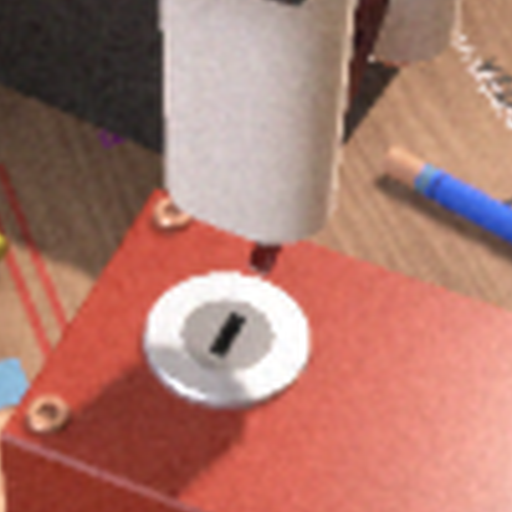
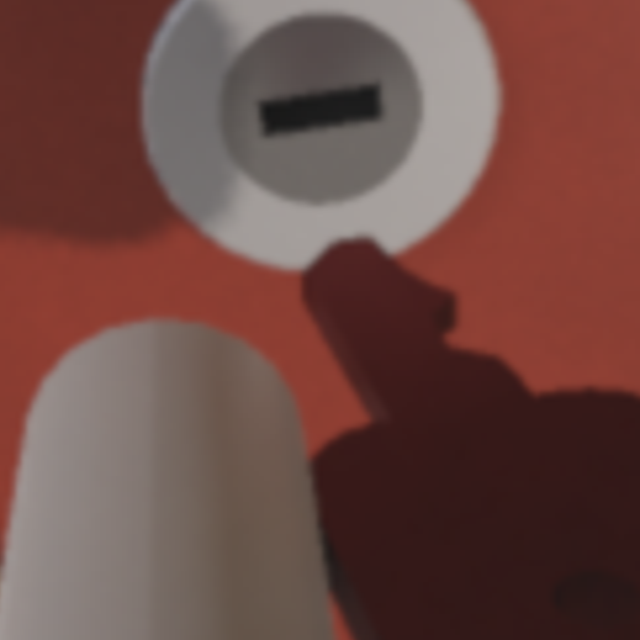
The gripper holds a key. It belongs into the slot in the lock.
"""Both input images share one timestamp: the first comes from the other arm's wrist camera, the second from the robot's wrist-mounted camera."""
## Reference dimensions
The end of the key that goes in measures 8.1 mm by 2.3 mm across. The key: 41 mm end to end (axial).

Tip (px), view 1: (261, 269)
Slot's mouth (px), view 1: (227, 334)
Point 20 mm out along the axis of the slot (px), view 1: (236, 240)
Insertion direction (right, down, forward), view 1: [-0.03, 0.54, 0.84]
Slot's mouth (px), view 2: (320, 110)
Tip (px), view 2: (351, 253)
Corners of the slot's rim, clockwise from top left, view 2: (257, 101), (379, 82), (384, 119), (262, 137)
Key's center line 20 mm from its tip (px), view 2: (466, 428)
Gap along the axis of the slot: 16.0 mm
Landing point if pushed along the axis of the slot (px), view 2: (329, 163)
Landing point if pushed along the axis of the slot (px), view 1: (253, 343)
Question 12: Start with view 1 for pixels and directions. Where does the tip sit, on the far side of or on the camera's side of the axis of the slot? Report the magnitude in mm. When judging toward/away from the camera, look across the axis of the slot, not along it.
1.2 mm to the camera's side
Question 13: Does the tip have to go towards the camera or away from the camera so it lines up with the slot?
Away
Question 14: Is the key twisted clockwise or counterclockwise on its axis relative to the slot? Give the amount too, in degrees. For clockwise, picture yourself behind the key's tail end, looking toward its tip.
5.1° clockwise
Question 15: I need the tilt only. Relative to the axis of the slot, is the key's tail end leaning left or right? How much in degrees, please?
10.1° right
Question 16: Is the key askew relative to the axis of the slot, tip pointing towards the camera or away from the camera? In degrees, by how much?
8.7° towards
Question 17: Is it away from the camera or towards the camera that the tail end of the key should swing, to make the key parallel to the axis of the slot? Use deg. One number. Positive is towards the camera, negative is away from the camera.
+8.7
